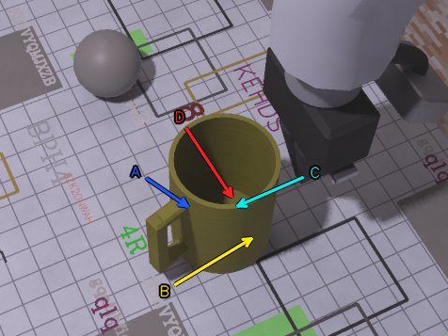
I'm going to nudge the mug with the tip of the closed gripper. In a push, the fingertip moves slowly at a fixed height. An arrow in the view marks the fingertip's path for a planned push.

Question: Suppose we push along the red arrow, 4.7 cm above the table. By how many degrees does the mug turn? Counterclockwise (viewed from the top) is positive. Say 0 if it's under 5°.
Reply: -15
